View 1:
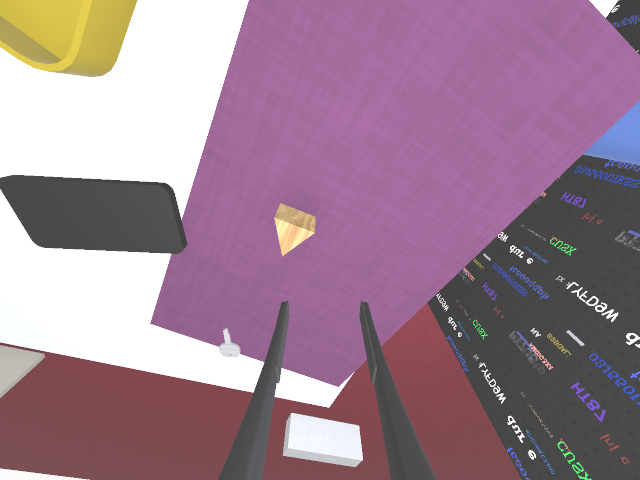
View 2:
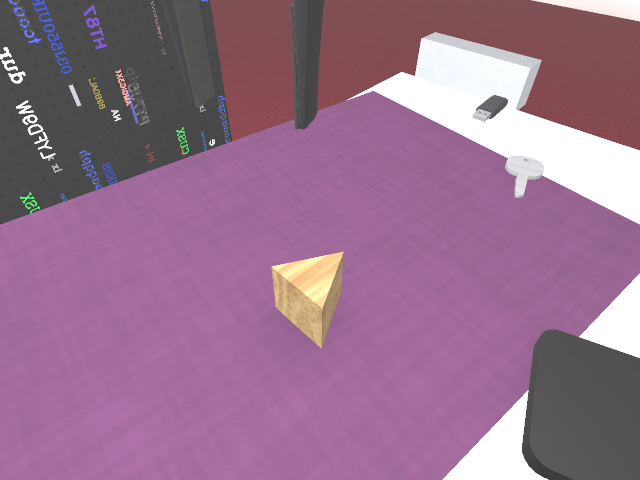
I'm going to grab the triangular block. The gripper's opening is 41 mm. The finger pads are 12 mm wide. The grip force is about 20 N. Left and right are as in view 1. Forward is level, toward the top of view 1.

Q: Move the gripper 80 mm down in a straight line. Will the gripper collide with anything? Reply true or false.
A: true
